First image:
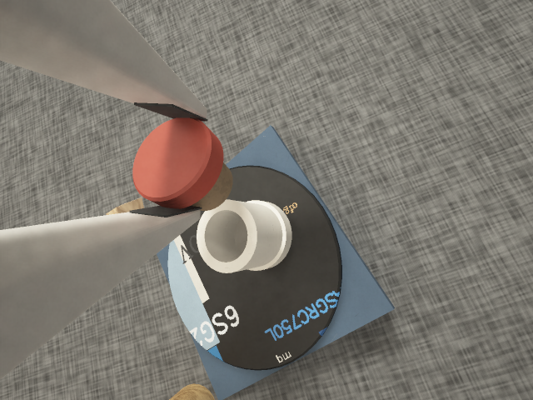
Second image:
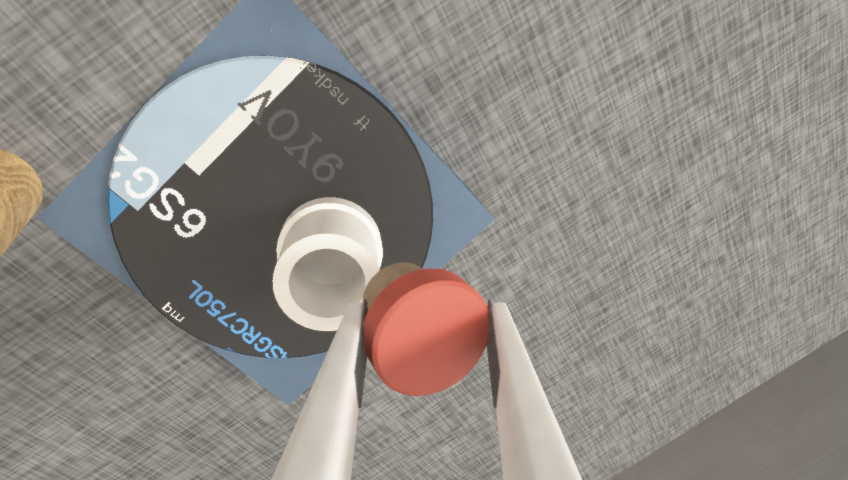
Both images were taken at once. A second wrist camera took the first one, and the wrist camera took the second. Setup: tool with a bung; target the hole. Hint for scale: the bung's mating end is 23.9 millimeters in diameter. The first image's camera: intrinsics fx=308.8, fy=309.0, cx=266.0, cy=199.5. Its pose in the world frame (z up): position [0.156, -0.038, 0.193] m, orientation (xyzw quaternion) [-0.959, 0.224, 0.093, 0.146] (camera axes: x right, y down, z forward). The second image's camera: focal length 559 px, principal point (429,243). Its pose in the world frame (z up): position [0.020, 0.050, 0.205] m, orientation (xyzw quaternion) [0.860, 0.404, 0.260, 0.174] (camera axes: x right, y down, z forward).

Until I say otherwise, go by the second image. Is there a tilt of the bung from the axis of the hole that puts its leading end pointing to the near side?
Yes
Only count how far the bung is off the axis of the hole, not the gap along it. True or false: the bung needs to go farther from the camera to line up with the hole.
True
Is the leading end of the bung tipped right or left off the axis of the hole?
Left
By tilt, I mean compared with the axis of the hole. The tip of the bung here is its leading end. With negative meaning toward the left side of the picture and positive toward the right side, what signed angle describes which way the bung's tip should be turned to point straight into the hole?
+16°
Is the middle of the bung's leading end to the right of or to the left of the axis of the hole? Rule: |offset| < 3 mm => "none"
Right
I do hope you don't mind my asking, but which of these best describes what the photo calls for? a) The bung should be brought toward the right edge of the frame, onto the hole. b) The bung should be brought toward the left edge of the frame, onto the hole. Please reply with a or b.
b
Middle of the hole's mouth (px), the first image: (225,235)
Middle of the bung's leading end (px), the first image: (209,186)
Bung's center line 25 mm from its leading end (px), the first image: (172,158)
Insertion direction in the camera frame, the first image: [0.46, 0.09, 0.88]
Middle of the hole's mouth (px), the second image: (327,284)
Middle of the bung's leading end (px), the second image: (397,297)
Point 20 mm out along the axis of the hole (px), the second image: (324,312)
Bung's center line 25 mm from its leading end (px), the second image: (432,338)
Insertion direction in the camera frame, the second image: [-0.13, -0.34, 0.93]
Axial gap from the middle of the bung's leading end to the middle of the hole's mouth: 15 mm
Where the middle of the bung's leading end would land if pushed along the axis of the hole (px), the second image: (394,276)
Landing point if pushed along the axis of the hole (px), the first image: (229,190)
